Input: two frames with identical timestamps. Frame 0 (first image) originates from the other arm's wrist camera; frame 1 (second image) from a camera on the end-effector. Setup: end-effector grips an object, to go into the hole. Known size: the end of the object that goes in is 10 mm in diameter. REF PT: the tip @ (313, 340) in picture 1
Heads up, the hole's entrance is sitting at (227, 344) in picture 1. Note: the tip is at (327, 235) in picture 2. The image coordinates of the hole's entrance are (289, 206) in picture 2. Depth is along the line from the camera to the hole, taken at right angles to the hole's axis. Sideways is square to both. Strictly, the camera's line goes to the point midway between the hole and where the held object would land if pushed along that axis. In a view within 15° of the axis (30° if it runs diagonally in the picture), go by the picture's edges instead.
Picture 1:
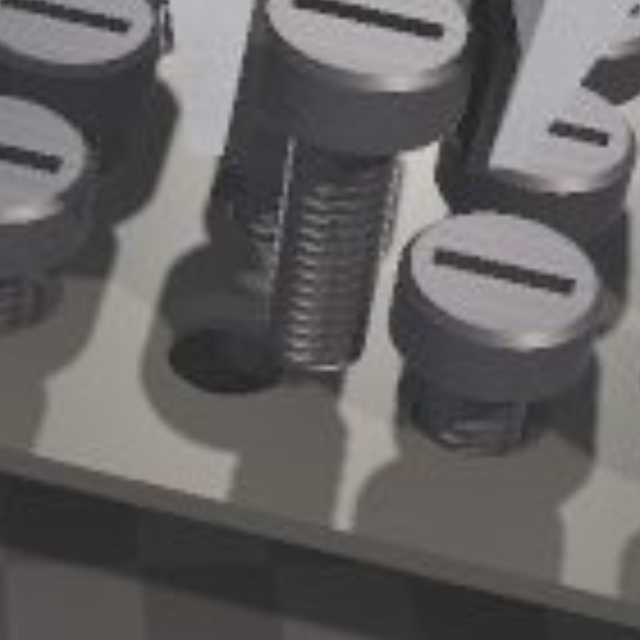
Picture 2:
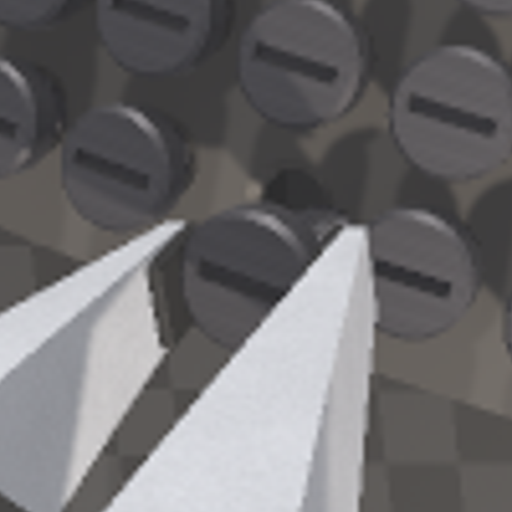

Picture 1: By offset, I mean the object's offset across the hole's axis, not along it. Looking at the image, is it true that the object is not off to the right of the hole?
No
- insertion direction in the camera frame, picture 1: [-0.13, 0.72, 0.68]
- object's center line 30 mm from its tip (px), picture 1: (358, 74)
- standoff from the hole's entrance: 4.0 mm
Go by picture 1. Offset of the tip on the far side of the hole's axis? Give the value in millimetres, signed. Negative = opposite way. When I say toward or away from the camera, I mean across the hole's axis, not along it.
-2.4
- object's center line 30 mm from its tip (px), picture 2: (259, 275)
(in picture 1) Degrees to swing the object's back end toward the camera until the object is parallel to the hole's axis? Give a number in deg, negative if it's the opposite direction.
0
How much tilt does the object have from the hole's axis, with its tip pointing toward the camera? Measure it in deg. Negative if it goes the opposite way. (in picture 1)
0
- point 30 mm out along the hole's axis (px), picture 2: (217, 240)
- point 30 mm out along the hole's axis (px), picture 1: (263, 83)
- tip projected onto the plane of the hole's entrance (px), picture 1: (308, 372)
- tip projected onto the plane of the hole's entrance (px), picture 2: (335, 231)
